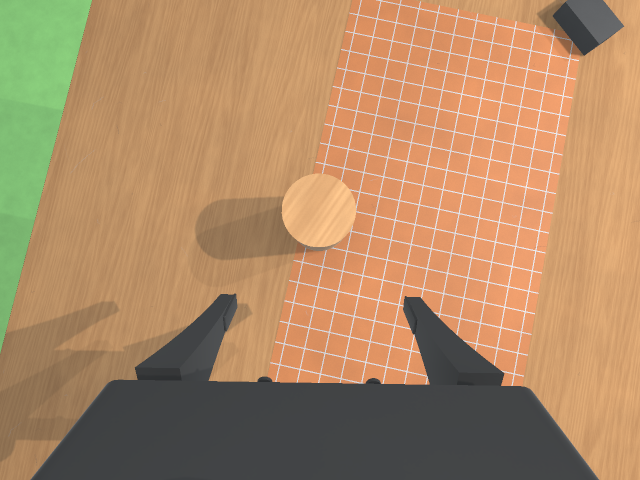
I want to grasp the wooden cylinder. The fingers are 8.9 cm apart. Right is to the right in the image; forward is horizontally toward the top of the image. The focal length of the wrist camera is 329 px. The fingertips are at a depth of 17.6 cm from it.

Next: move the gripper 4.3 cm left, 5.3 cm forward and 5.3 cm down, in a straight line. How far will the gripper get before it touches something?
About 5.8 cm

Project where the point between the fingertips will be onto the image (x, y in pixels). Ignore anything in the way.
[259, 216]
